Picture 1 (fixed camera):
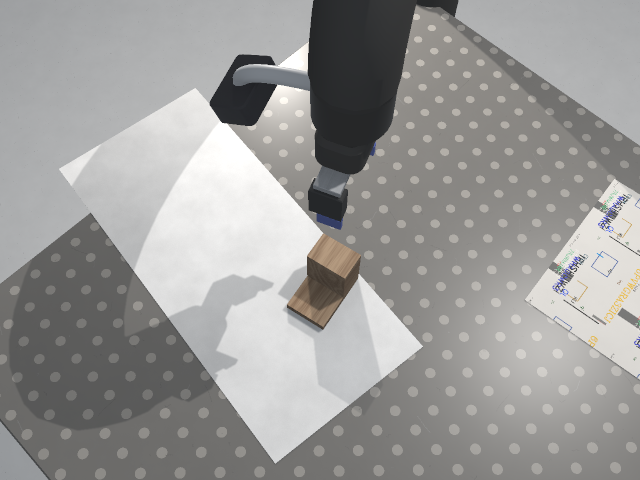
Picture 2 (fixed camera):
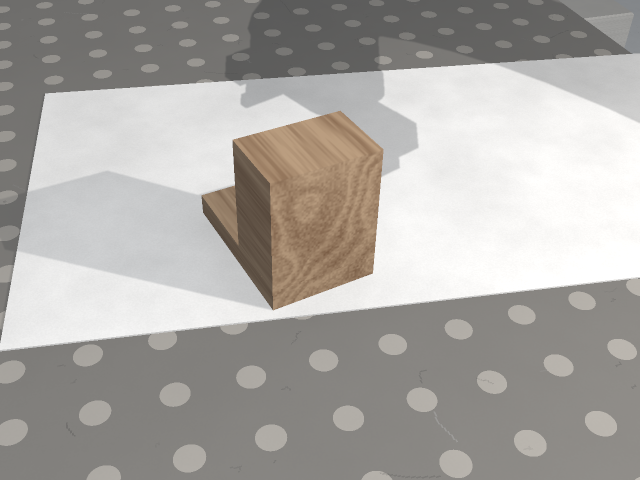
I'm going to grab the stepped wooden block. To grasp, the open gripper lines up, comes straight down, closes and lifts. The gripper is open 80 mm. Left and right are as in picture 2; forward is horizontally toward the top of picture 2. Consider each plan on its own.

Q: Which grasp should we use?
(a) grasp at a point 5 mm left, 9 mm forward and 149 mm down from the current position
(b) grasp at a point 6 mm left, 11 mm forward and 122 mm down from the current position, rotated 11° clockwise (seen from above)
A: (a)

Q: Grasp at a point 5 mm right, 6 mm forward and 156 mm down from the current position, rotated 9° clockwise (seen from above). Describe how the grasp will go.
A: It's held firmly, and lifts cleanly.

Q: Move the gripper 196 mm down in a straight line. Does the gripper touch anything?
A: Yes

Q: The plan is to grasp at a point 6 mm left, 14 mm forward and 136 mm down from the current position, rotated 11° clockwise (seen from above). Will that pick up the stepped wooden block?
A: Yes

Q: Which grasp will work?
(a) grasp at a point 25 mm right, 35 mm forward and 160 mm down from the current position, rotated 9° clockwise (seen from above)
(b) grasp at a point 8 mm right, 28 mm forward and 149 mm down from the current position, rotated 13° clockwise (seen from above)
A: (b)

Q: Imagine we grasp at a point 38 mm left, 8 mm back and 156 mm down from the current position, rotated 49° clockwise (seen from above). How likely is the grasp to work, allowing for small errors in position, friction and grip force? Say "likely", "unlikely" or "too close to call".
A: unlikely

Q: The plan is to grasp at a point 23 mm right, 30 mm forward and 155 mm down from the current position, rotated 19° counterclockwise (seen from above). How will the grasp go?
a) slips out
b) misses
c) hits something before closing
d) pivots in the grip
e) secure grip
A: a

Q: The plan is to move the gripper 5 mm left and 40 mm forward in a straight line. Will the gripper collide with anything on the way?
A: No.

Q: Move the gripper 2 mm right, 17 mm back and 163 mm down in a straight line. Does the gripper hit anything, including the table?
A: Yes.

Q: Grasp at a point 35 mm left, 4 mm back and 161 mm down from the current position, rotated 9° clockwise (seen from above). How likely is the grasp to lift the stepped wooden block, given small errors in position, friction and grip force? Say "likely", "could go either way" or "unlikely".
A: likely
